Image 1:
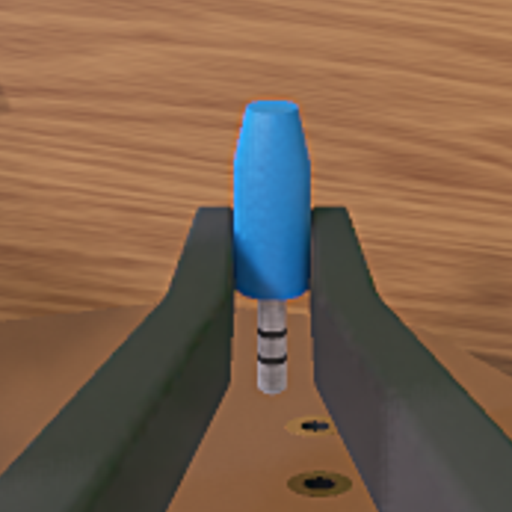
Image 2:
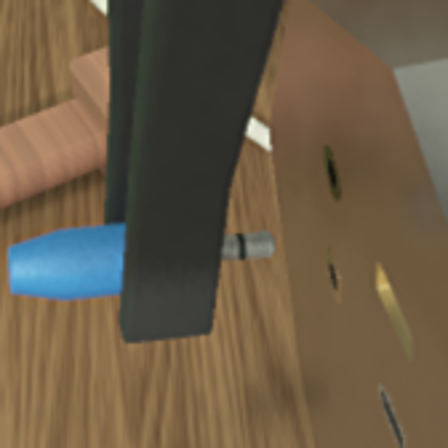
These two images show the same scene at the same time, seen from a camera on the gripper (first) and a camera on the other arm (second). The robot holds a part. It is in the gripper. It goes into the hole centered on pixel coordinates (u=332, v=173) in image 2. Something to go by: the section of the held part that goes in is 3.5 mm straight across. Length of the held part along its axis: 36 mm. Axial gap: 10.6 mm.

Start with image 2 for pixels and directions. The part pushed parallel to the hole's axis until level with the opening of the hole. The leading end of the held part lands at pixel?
(345, 228)
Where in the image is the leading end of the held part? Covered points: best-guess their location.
(272, 243)
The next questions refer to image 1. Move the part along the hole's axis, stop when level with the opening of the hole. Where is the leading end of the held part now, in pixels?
(273, 469)
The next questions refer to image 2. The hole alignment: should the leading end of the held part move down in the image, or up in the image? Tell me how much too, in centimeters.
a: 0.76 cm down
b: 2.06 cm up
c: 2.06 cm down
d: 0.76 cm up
d
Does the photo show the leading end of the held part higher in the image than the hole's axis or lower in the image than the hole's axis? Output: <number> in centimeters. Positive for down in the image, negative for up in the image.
0.76
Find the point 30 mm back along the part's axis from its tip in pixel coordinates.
(57, 265)
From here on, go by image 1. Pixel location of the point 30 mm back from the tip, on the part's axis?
(272, 159)
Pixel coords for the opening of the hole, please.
(319, 484)
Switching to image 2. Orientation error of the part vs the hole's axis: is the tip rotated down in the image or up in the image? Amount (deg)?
down, 6 degrees
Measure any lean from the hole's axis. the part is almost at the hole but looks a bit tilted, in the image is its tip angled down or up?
its tip is angled down.
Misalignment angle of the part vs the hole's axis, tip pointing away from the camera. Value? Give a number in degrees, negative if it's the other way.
5
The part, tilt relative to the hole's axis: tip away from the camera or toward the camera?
away
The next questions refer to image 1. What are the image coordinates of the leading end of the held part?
(272, 389)
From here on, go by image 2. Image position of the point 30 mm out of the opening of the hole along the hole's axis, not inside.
(124, 215)
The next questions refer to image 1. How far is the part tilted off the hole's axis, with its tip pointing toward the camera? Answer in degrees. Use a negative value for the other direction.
-7
